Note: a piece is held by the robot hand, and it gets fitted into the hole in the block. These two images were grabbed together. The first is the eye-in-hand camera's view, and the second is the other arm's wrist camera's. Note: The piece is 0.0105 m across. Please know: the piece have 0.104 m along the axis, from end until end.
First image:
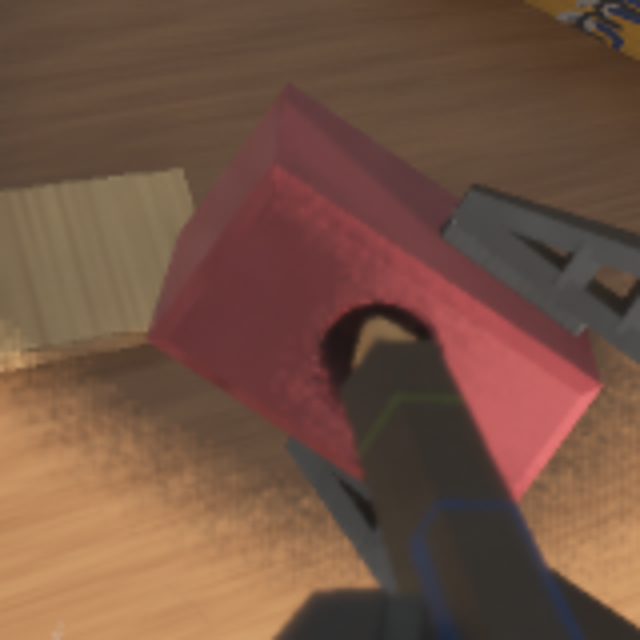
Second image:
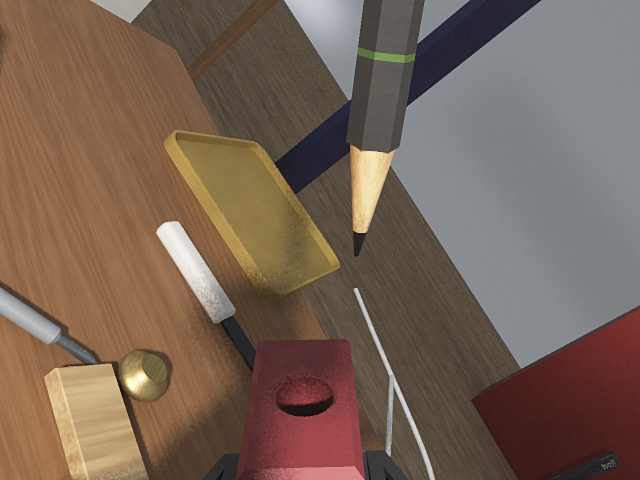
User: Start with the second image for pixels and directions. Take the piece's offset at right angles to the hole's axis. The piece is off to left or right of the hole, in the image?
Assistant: Right
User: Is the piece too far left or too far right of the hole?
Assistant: right
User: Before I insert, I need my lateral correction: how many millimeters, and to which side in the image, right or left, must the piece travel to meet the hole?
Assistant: 11.6 mm, left
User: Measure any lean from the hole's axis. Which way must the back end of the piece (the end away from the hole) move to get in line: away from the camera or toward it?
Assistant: Away from the camera
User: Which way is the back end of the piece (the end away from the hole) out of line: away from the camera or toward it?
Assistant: Toward it
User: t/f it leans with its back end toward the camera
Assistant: true
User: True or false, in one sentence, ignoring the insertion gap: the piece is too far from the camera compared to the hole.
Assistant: True, it is too far from the camera.
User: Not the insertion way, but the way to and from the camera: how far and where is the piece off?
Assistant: 9.4 mm too far from the camera
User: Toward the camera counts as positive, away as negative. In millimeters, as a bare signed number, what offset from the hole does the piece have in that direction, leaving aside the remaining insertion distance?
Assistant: -9.4
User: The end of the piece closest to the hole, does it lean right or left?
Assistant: It leans left.
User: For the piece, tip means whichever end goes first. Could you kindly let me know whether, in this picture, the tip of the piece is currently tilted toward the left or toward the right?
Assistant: The tip is tilted toward the left.
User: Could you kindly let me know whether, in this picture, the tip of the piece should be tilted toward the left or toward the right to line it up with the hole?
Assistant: The tip should be tilted toward the right.
